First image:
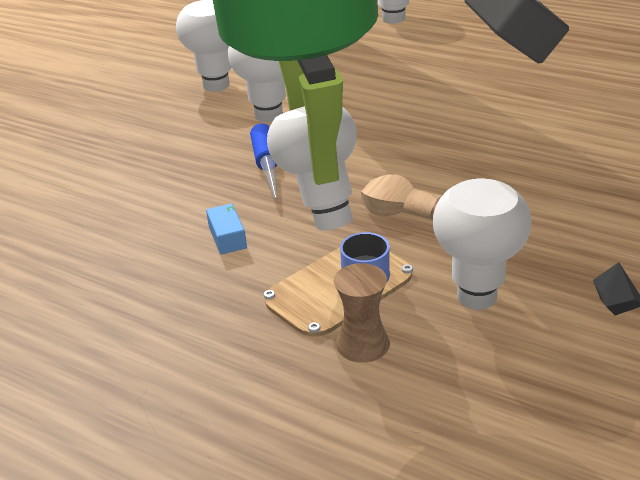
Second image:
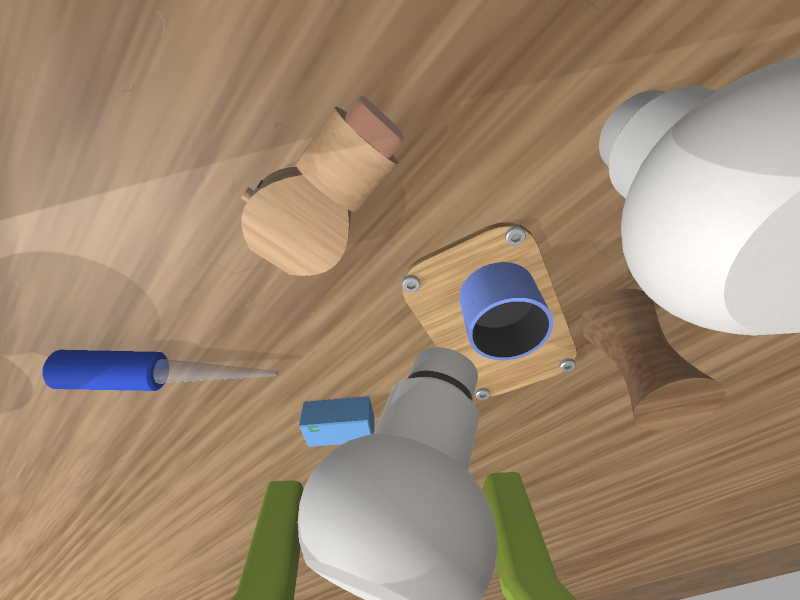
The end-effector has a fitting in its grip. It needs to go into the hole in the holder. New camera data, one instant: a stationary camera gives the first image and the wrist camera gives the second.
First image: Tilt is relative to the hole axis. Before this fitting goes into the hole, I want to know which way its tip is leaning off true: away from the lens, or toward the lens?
Toward the lens
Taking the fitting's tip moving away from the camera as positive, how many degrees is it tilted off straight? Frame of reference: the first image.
-19°
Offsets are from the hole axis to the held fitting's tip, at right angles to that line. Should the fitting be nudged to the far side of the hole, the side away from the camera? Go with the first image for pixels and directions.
No
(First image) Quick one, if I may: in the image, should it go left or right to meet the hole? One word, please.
right
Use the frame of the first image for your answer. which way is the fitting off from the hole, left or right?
left
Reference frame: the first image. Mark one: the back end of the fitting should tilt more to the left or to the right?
right
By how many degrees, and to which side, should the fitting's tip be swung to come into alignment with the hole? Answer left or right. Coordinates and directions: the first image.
11 degrees, left
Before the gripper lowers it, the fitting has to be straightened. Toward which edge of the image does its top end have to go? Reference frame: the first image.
Right
